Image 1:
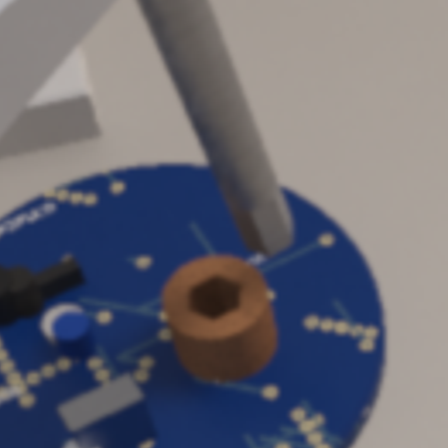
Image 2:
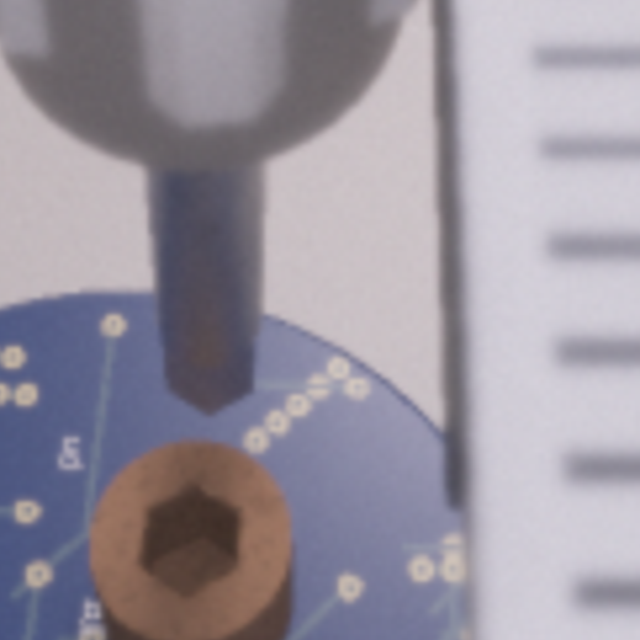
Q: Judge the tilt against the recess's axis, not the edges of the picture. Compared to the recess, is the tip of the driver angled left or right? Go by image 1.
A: Right.
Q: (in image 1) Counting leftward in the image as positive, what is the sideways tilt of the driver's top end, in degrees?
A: 7°
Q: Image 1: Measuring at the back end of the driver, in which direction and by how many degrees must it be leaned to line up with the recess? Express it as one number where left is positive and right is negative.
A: -7°
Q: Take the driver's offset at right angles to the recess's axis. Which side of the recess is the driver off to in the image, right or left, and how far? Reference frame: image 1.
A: Right, 8.7 mm
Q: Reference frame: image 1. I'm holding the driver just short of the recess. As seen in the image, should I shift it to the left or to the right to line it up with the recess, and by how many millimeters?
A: To the left, 8.7 mm
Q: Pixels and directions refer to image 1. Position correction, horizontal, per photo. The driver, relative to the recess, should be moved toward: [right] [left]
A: Left
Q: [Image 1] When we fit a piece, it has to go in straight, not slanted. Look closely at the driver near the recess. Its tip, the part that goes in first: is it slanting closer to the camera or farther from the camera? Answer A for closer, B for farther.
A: B
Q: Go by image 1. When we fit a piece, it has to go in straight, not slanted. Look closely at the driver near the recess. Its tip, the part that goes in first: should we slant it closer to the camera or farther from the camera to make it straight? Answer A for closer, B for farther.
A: A
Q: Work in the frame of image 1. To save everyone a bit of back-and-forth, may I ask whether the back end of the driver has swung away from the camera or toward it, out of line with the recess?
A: Toward
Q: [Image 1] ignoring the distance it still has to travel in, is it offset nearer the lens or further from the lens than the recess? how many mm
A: further from the lens, 1.7 mm
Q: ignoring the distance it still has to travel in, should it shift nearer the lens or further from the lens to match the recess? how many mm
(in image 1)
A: nearer the lens, 1.7 mm
